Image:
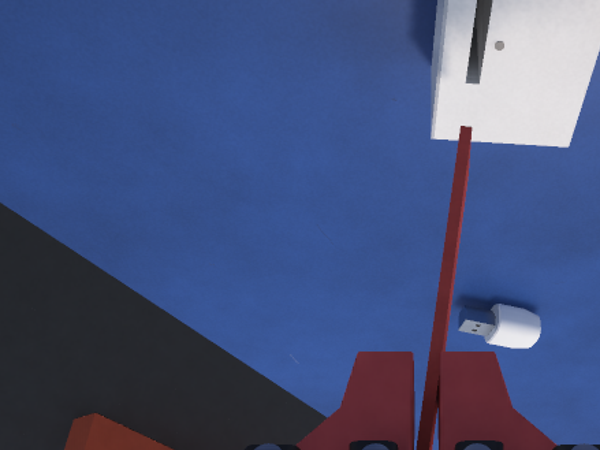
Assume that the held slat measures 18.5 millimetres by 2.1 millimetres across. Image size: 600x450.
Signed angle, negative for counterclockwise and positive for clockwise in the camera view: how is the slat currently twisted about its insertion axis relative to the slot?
-4°

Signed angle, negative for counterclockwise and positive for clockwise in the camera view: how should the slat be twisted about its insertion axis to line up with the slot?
4°

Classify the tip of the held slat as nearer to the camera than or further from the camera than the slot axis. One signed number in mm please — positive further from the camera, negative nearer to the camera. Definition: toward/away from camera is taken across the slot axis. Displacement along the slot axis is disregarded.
5.6

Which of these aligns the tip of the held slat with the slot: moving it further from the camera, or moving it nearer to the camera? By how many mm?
Nearer, 5.6 mm

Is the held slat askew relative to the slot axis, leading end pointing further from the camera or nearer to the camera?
Nearer

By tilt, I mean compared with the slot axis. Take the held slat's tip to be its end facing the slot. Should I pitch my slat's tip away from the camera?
Yes.

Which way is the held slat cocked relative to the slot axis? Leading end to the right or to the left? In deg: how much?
Right, 9°

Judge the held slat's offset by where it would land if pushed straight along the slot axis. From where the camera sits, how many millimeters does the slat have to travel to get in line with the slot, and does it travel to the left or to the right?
3.5 mm, to the right
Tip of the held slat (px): (465, 150)
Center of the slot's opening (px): (478, 43)
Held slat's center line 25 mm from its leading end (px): (448, 275)
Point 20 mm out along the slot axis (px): (481, 109)
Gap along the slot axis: 24.7 mm
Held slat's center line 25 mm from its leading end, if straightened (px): (467, 253)
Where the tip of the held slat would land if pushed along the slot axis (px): (462, 68)
